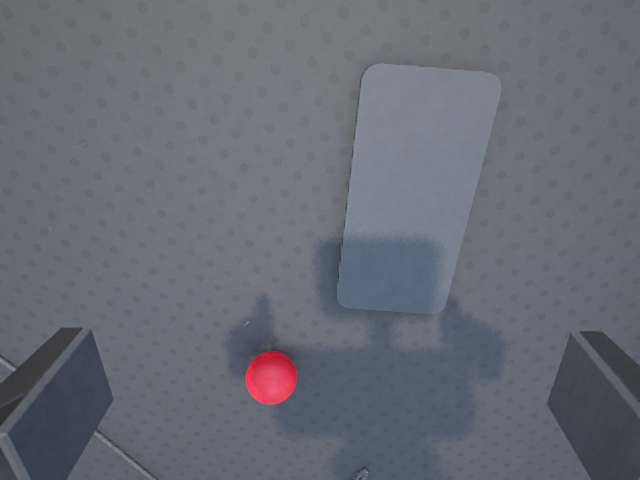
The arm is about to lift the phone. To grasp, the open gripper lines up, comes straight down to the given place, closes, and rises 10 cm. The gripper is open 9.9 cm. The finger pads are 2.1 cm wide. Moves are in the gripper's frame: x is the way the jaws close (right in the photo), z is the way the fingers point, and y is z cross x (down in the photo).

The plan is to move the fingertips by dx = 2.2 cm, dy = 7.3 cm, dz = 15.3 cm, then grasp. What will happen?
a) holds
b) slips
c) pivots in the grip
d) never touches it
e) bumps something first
e

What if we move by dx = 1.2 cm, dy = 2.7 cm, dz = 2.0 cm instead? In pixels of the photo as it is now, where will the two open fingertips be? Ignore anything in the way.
[199, 384] and [539, 387]

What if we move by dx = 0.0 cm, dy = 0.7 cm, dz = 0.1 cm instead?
[112, 385] and [547, 389]
